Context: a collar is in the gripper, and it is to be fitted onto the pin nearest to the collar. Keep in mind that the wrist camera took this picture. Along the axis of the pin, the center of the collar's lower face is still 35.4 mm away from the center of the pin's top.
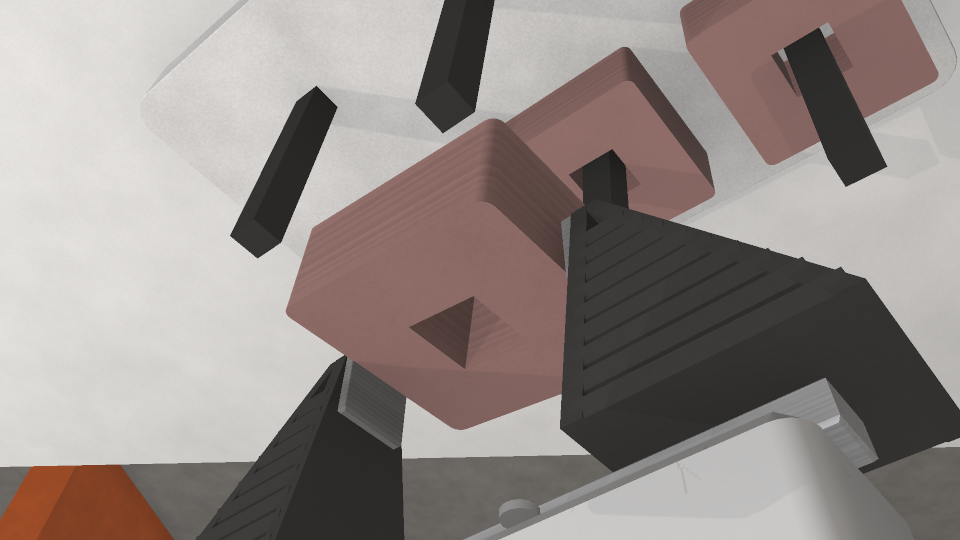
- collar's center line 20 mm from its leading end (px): [469, 333]
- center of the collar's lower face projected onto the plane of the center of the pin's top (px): [493, 151]
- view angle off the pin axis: 31 degrees
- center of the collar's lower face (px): [479, 252]
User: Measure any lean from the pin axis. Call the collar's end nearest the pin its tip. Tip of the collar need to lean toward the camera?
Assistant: No
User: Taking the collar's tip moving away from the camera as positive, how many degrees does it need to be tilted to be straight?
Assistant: 7°
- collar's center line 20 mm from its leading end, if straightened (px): [469, 325]
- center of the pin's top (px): [445, 107]
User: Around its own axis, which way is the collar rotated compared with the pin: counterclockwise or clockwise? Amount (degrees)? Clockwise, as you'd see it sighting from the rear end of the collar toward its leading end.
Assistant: counterclockwise, 1 degree
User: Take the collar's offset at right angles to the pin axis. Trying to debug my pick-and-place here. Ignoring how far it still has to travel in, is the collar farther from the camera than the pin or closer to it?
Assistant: Farther
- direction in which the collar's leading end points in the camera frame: [0.09, -0.74, 0.66]
